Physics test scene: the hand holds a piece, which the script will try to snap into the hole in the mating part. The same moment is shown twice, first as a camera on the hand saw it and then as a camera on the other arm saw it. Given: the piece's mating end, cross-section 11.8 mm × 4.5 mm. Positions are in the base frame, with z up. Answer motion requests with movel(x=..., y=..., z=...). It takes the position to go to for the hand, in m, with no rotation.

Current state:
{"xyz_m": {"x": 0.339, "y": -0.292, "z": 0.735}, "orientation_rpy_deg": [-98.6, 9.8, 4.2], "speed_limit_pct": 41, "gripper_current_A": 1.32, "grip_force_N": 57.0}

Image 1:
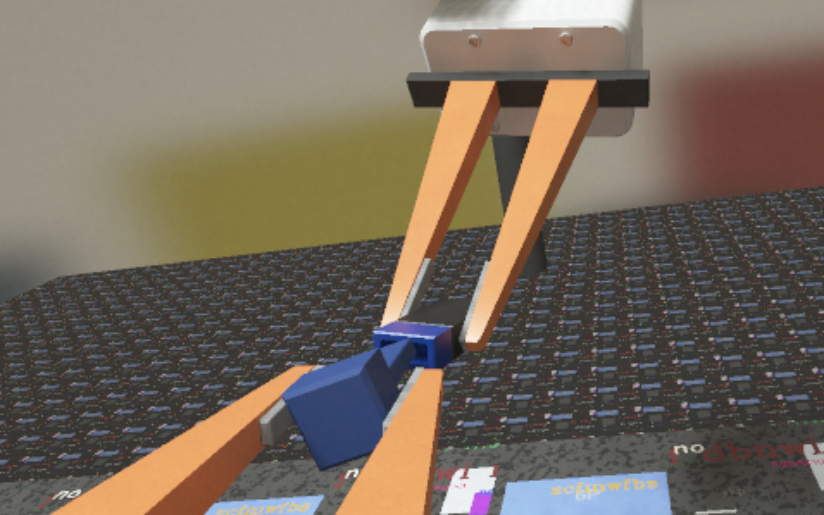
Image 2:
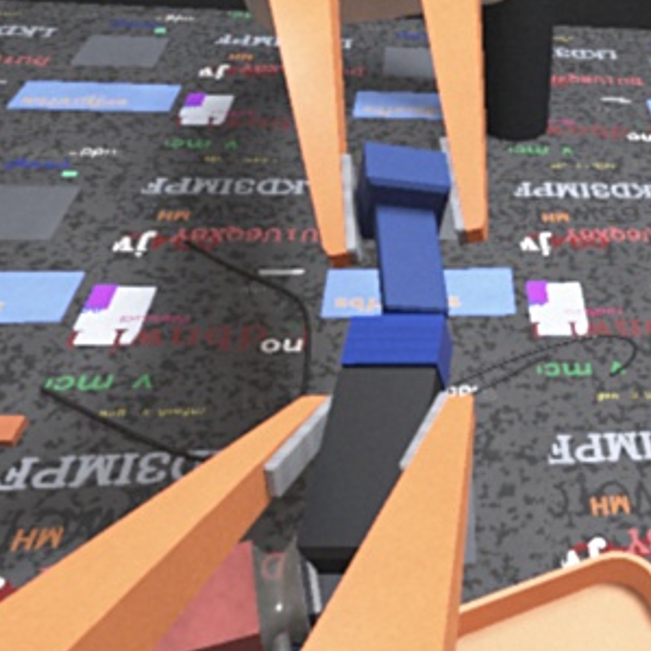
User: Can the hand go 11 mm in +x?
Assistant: movel(x=0.350, y=-0.292, z=0.735)
